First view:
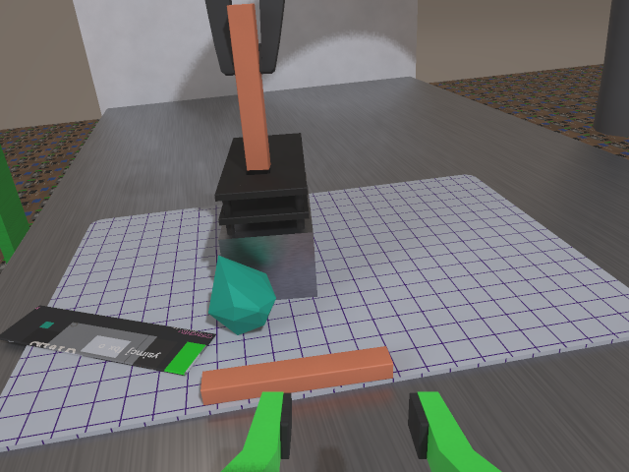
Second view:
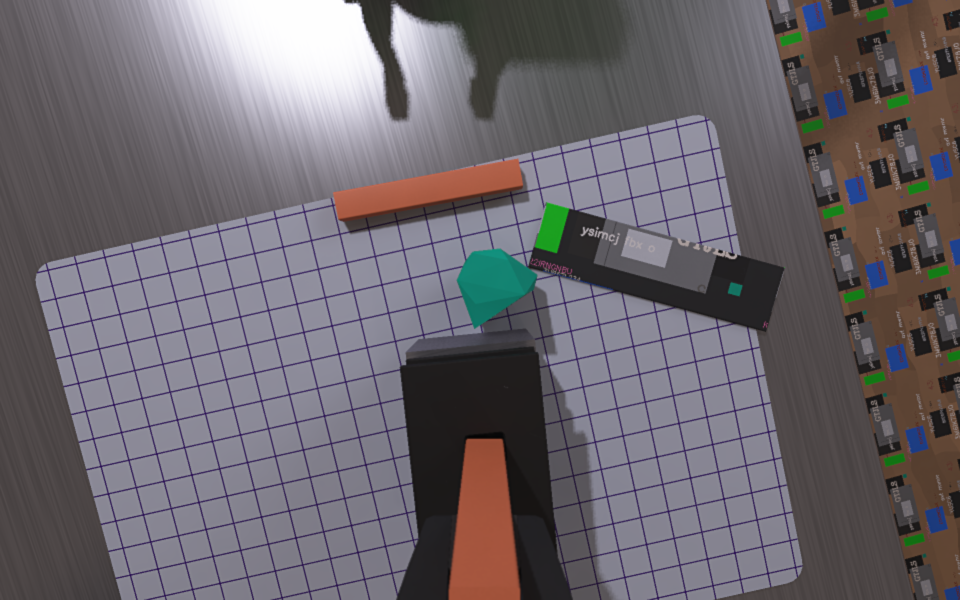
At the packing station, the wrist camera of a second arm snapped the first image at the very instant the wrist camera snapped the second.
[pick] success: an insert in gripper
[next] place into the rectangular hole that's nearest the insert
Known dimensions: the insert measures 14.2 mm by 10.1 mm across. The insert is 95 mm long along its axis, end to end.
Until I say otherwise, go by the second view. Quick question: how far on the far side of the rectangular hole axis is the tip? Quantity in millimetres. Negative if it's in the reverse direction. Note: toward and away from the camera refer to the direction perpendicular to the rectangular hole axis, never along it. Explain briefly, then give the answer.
The second view: tip at x=484, y=452, rectangular hole at x=485, y=448
The first view: tip at x=258, y=167, rectangular hole at x=258, y=171
Let g be the gap along the axis, d the offset away from the second view's camera, and s the offset to the right in the second view
s ≈ -0.5 mm
In the second view it looks 1.4 mm out along the axis: 0.32 g + 0.95 d = 1.4
In the first view it looks 2.5 mm out along the axis: 0.95 g + 0.32 d + 0.05 s = 2.5
Solving: g = 2.4 mm, d = 0.7 mm
Final answer: 0.7
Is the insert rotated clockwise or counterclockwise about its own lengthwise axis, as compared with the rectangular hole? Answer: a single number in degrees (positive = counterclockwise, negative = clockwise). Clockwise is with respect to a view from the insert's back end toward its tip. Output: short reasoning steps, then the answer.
Across its tip, its midline runs from x=466, y=452 to x=503, y=452
Matched to the rectangular hole, that would run from x=466, y=453 to x=502, y=450
So it's rolled about 6° clockwise
Final answer: -6
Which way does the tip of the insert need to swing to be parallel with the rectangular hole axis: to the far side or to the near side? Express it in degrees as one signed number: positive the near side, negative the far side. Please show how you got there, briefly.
If it were straight, the insert would be seen about 19° from end-on
It's seen about 19° from end-on
Its back end leans 19 - 19 = 0°
Final answer: 0
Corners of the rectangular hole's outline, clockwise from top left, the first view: x=247, y=169, x=270, y=167, x=269, y=173, x=246, y=175
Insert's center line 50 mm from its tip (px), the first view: x=250, y=87
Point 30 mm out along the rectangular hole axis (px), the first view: x=253, y=125
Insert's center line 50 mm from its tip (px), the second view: x=484, y=510
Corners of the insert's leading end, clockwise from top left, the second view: x=466, y=439, x=503, y=439, x=502, y=464, x=466, y=464
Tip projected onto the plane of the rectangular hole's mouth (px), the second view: x=484, y=449
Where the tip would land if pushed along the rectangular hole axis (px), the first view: x=259, y=170
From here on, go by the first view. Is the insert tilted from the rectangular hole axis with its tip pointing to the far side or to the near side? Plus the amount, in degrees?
Far side, 1°
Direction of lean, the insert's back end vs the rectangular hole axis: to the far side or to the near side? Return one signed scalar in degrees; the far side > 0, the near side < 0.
-1
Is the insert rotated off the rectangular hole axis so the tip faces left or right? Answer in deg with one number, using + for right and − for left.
0
